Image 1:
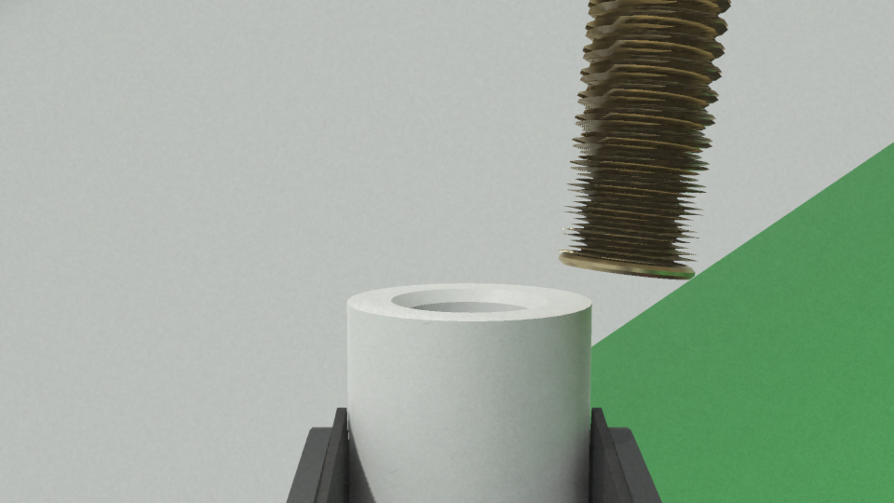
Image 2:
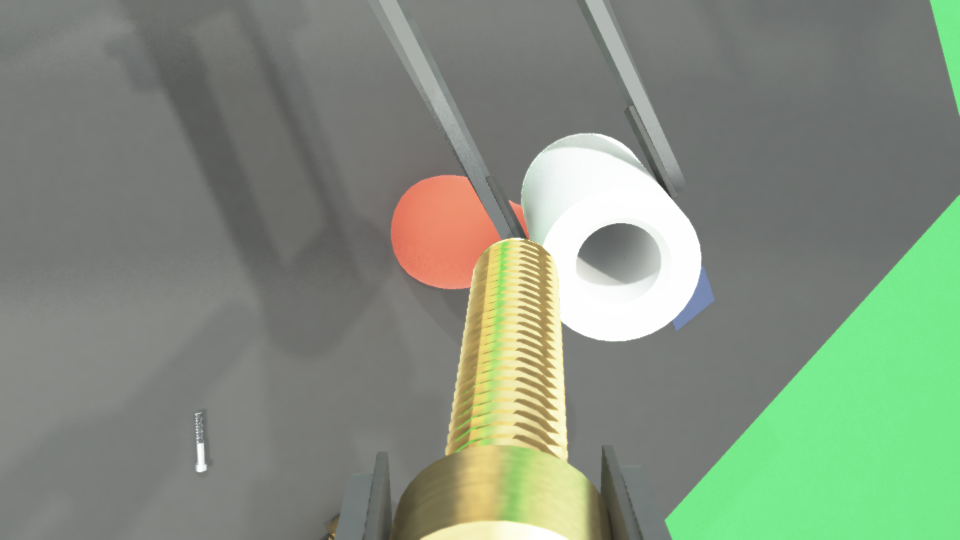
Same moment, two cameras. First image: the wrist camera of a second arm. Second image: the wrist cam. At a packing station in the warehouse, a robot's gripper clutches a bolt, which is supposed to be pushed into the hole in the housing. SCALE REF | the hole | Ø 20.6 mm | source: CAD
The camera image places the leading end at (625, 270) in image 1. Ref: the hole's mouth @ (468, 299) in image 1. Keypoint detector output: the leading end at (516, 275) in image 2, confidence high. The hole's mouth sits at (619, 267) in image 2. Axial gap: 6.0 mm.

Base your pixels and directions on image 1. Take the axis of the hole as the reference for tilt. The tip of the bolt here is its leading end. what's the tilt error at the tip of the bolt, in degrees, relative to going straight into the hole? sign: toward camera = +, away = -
+2.9°
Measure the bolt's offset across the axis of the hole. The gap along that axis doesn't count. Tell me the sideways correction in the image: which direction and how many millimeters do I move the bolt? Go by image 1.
Left, 23.3 mm
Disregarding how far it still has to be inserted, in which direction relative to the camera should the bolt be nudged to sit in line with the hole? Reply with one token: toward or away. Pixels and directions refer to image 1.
away
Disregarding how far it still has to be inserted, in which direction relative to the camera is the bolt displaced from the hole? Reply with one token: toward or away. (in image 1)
toward
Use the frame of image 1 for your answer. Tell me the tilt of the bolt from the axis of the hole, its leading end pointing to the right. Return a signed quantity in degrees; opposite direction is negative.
-6.1
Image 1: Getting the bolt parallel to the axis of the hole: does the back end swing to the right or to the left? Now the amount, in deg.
Left, 6.1°
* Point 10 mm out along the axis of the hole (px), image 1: (469, 236)
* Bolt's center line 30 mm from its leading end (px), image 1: (651, 60)
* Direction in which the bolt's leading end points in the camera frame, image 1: [-0.11, 0.99, 0.06]
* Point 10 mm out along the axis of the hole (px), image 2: (627, 282)
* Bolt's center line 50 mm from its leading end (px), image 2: (509, 394)
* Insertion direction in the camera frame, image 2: [-0.02, -0.35, 0.94]
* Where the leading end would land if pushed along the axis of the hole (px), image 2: (514, 266)
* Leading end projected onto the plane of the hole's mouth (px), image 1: (624, 312)
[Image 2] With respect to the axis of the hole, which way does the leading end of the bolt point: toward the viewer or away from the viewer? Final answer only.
Toward
